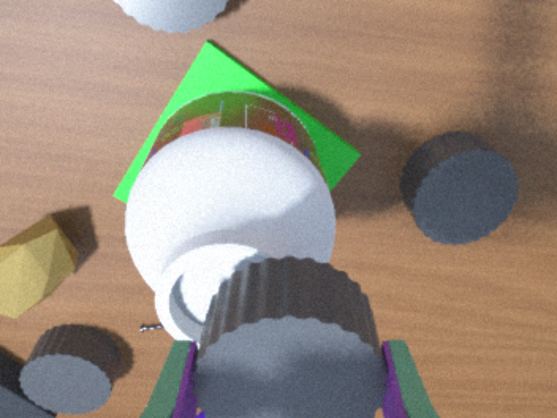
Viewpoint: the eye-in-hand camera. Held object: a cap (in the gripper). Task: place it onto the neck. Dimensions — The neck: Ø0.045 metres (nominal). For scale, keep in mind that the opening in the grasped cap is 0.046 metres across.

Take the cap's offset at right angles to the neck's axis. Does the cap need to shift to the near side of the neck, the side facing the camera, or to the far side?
near
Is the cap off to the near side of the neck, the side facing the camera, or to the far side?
far
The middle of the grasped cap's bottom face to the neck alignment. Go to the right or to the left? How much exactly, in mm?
left, 18.8 mm
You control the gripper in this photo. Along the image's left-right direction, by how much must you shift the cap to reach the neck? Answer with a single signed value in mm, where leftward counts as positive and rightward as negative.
+18.8 mm
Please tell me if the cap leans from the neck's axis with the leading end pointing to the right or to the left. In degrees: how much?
right, 4°
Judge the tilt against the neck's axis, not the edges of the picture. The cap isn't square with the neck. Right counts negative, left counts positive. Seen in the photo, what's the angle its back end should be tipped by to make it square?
-4°
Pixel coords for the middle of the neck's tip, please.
(228,306)
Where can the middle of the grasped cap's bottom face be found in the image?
(289,325)
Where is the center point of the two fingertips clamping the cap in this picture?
(289,361)
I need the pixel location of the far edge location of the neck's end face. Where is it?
(231,356)
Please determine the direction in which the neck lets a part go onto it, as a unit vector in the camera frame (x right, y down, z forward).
[-0.07, -0.55, 0.83]
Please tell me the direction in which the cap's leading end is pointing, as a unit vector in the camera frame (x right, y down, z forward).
[0.00, -0.55, 0.84]
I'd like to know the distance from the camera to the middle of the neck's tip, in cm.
15.3 cm
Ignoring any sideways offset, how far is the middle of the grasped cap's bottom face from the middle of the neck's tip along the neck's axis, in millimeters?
8.4 mm
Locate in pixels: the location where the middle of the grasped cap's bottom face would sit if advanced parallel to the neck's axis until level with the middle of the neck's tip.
(287,307)
